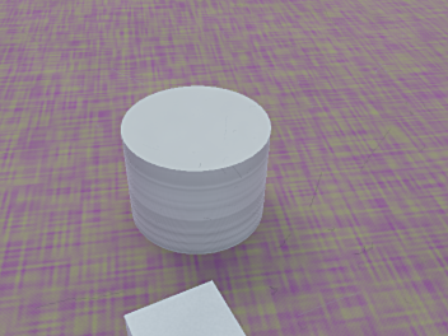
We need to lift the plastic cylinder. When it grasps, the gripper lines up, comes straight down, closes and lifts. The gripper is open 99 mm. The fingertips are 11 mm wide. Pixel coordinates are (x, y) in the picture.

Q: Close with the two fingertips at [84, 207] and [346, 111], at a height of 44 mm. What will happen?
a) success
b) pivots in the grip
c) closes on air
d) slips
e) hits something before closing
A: c
